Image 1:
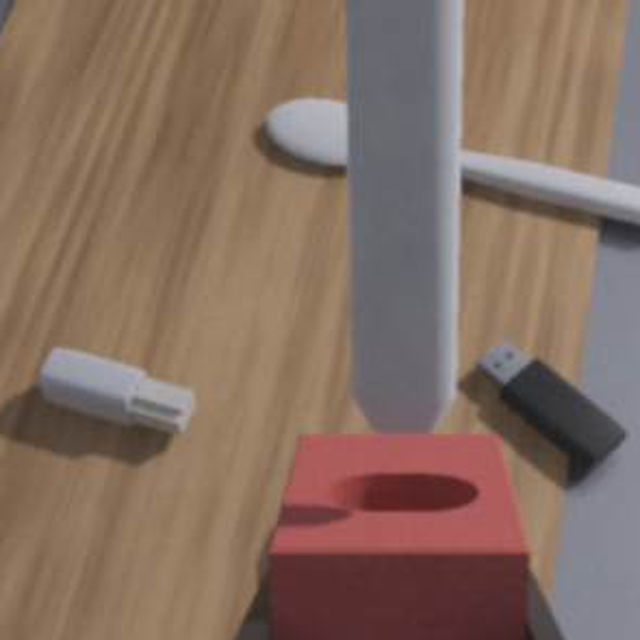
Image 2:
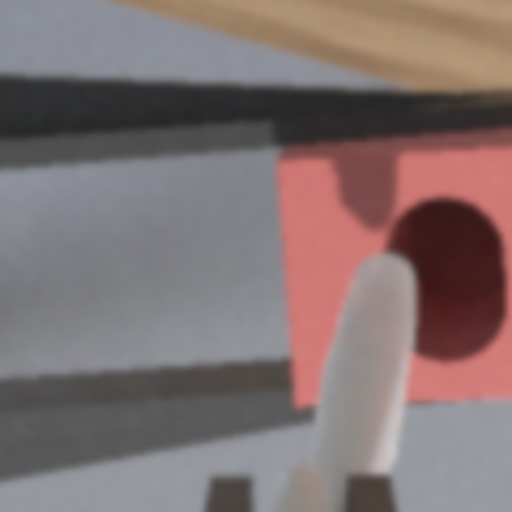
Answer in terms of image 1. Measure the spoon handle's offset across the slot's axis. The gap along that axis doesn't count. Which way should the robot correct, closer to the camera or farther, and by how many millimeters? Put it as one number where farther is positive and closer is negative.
+6.0 mm

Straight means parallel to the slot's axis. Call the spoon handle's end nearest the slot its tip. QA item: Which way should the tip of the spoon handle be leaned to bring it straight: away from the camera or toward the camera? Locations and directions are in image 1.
The tip should be leaned 3° away from the camera.
